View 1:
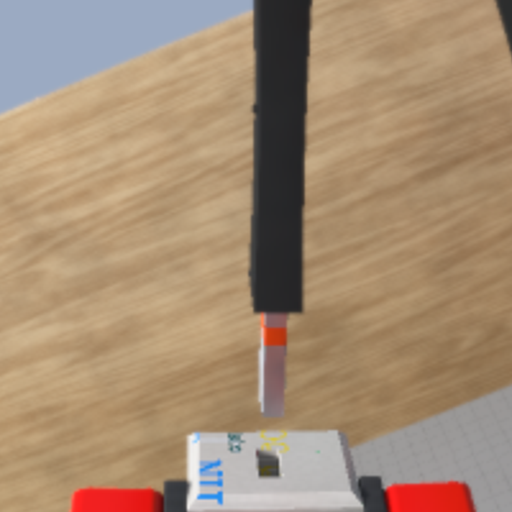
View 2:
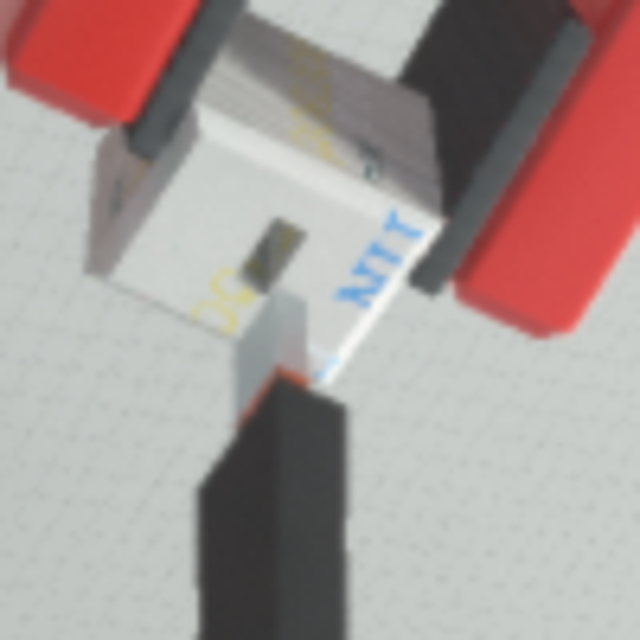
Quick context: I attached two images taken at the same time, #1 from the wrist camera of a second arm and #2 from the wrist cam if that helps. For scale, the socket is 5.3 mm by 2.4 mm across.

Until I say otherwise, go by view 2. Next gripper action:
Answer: It's lined up and straight, so slide it straight in.
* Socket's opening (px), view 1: (269, 463)
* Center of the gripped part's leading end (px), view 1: (271, 405)
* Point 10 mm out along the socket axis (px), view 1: (271, 377)
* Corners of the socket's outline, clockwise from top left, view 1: (255, 449), (279, 449), (282, 477), (258, 477)
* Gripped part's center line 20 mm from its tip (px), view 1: (276, 215)
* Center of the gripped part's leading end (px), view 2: (270, 322)
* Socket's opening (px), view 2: (270, 257)
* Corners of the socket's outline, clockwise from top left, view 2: (275, 216), (310, 232), (266, 297), (231, 280)
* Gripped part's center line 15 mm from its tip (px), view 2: (271, 482)
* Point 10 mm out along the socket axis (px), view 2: (272, 353)
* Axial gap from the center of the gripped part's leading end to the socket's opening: 6.9 mm
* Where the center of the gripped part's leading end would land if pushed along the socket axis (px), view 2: (269, 257)
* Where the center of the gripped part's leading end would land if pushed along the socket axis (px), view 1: (269, 462)
